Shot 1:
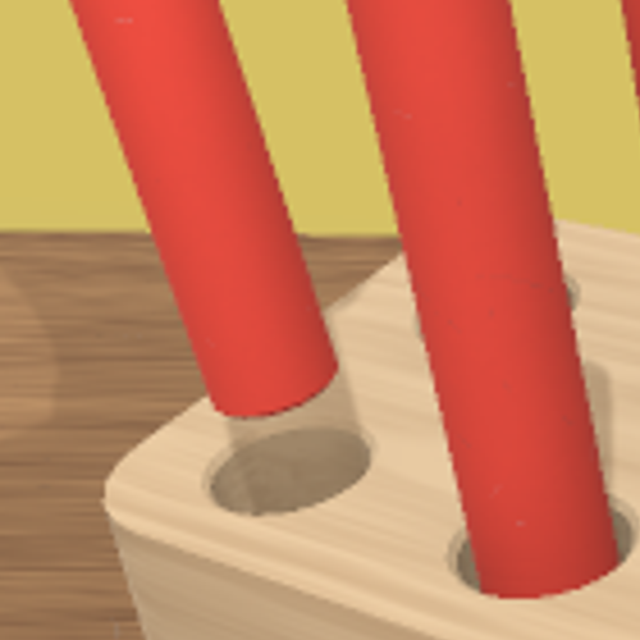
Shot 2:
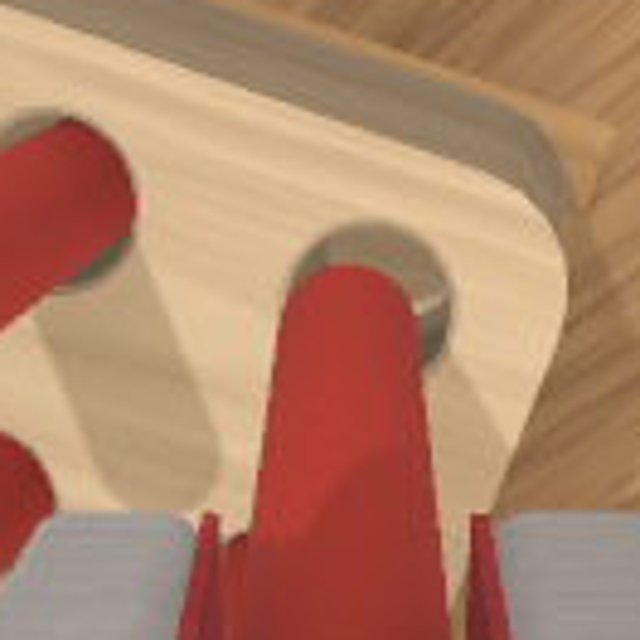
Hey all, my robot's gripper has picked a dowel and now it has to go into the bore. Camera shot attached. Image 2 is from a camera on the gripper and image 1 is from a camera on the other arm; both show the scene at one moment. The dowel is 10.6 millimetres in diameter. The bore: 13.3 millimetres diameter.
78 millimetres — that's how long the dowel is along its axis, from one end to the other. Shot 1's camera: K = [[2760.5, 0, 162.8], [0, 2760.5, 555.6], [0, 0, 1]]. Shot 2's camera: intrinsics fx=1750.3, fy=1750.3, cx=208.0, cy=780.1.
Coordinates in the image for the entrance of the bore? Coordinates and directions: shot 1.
(288, 464)

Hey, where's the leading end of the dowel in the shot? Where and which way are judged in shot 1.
(277, 390)

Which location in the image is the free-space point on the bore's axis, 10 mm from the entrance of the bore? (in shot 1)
(260, 359)

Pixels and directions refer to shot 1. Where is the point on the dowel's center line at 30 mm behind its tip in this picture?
(158, 40)

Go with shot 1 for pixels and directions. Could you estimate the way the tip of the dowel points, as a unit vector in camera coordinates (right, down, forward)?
[0.31, 0.85, 0.43]

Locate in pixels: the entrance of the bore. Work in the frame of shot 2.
(366, 312)

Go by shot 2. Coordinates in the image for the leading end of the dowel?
(347, 332)

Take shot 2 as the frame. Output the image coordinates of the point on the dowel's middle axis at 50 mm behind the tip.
(343, 599)

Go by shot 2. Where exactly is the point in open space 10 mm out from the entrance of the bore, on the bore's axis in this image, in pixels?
(353, 341)

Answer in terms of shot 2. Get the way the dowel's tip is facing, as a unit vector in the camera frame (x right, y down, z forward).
[0.07, -0.50, 0.87]

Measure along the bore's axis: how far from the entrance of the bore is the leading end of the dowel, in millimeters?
7 mm

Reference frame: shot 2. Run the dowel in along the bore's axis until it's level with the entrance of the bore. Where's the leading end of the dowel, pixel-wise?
(357, 312)

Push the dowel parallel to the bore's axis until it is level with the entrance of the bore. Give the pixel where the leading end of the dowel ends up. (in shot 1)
(297, 465)

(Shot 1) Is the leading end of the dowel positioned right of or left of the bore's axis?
Right

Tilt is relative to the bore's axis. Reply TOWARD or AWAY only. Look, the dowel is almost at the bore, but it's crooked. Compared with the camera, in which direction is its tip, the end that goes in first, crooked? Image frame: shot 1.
TOWARD

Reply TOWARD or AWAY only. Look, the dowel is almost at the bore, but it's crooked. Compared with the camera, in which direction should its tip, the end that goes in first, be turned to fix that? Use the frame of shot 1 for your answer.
AWAY

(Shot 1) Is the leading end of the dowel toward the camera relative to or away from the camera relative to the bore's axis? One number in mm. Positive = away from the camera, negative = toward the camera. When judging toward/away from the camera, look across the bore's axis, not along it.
0

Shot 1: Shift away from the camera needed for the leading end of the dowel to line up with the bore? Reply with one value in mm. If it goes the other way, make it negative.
0

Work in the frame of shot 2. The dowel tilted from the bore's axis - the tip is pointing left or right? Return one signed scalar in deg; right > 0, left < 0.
-6
